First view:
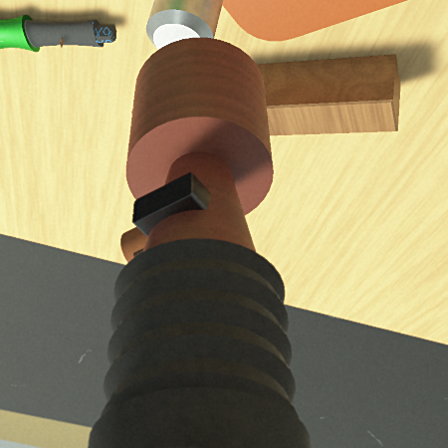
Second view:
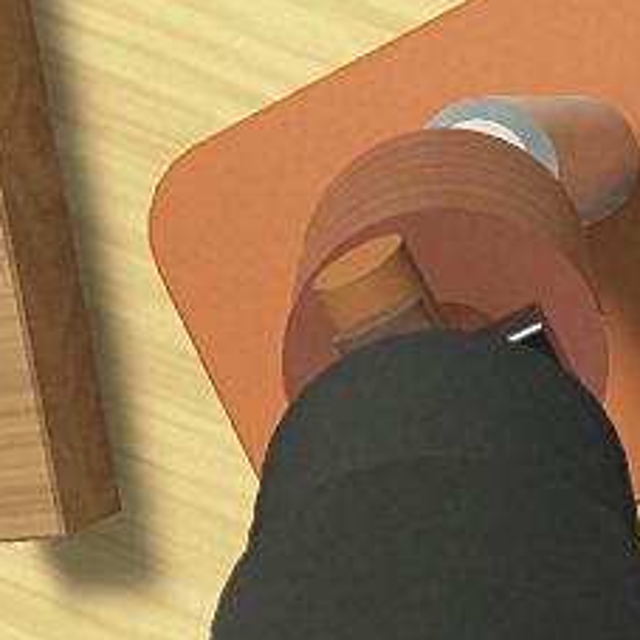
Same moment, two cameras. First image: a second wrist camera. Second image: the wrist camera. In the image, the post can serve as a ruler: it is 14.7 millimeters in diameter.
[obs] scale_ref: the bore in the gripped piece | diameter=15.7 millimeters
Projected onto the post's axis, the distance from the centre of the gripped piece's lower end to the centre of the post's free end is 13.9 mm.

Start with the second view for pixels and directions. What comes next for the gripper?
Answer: Swing the gripped piece's rear end 14° to the left and 13° toward the top of the picture, pivoting on its leading end. Move the gripped piece 8 mm toward the top of the picture. Then push it straight on.
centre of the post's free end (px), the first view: x=177, y=41
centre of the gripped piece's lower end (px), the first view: x=199, y=92
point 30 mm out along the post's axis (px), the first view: x=145, y=157
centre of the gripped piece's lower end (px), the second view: x=445, y=271
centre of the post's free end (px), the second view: x=478, y=178
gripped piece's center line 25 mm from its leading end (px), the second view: x=445, y=368
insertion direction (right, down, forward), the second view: [0.24, -0.27, 0.93]
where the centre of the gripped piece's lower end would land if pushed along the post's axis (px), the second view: x=480, y=259
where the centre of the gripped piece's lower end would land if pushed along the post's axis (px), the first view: x=212, y=41
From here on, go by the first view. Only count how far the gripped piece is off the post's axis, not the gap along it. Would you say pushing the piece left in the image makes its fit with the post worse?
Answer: No
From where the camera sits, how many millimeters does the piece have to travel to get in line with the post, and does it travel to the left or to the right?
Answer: 7 mm, to the left
